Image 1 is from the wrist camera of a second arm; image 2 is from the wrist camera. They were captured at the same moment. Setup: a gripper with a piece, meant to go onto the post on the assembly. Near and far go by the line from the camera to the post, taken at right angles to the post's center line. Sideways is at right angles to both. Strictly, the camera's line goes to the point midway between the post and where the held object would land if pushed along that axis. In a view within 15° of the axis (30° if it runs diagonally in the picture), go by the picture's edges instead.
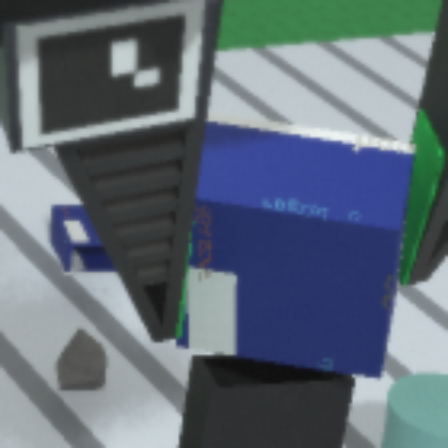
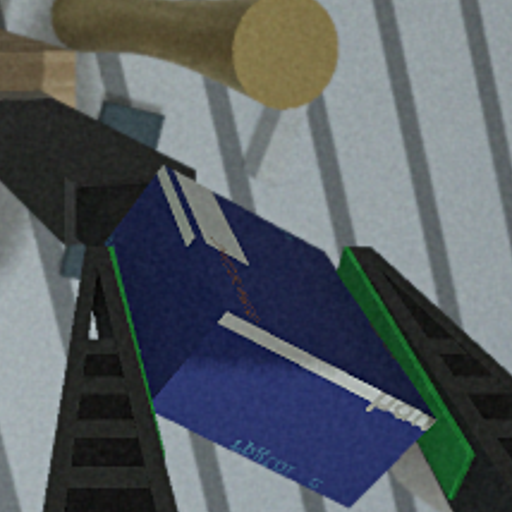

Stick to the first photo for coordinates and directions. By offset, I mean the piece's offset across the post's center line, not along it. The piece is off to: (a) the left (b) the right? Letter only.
b
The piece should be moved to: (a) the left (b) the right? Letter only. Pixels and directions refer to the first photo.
a
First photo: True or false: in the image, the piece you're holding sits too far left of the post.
False
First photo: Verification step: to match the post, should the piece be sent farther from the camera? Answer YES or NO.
NO
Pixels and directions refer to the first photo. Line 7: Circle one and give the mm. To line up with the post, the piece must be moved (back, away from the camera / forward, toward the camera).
Forward, toward the camera, 2 mm
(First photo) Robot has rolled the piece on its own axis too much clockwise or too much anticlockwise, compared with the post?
clockwise
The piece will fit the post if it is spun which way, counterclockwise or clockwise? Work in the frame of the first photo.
counterclockwise
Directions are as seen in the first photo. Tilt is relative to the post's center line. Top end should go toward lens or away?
away
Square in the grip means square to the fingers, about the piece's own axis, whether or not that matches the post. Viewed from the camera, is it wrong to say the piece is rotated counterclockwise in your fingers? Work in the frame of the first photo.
Yes
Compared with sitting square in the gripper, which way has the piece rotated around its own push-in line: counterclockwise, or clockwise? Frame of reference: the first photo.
It has rotated clockwise, by 30 degrees.
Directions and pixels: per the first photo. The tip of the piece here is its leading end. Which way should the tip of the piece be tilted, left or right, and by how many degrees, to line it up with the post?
Left, 5 degrees
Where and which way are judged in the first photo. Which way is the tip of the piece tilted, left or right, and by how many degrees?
Right, 5 degrees
